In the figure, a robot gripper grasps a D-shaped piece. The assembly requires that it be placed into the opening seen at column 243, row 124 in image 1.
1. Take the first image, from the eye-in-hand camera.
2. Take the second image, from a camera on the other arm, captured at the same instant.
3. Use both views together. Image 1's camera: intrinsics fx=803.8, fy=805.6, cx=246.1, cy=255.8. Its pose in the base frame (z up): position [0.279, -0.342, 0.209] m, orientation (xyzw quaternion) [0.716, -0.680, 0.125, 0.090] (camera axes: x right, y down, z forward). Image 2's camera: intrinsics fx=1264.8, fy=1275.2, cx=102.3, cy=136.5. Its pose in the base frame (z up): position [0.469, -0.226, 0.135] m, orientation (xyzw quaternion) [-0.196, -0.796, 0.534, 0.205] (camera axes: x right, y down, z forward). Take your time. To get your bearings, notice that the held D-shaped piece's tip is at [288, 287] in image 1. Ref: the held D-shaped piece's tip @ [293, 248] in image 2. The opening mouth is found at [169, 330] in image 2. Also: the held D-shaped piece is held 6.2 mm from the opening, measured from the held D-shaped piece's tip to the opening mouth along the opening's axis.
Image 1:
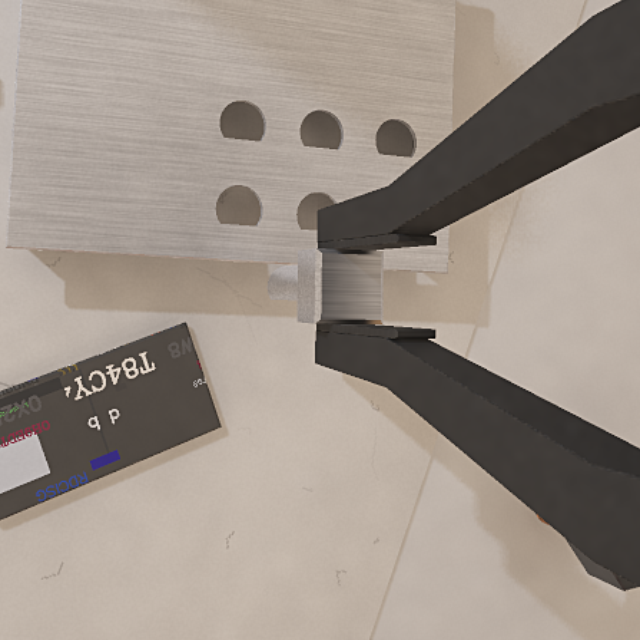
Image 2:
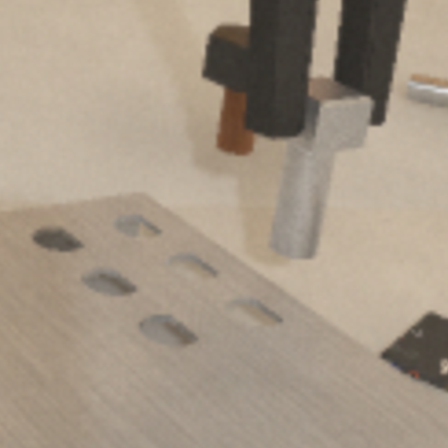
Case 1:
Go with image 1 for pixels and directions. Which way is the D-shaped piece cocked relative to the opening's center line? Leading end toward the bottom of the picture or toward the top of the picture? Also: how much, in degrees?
0°
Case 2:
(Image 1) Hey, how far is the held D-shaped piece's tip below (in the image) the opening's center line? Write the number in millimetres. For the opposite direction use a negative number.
42.9
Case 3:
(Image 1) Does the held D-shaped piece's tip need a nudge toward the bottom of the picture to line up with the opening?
No
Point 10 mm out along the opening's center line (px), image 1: [255, 116]
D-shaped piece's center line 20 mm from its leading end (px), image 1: [318, 287]
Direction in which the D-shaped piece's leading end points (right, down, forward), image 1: [-0.30, 0.04, 0.95]
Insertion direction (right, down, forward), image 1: [-0.30, 0.04, 0.95]
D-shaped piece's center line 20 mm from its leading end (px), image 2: [308, 165]
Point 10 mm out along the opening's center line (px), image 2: [176, 285]
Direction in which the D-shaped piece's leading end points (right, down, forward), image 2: [-0.12, 0.93, 0.34]
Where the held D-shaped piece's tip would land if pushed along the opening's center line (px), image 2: [288, 273]
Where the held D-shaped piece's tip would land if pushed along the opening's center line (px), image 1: [279, 287]
